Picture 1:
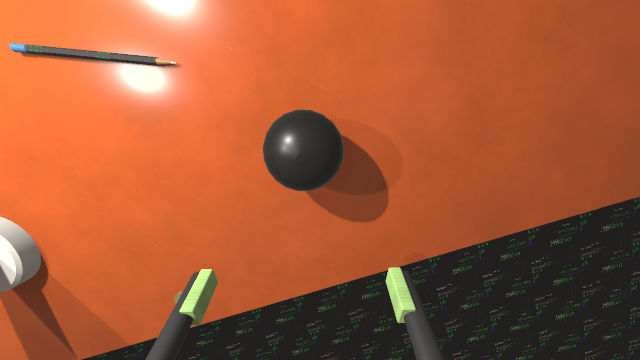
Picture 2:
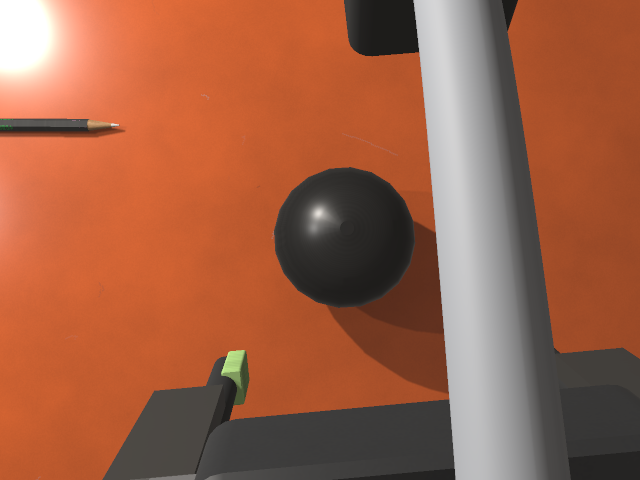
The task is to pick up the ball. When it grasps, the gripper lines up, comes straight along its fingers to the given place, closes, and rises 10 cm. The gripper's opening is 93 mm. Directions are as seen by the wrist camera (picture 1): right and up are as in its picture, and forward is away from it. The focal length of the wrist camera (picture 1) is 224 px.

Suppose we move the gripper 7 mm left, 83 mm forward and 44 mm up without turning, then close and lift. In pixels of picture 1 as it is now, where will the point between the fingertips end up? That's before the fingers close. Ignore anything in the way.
(301, 188)

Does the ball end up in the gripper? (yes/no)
no
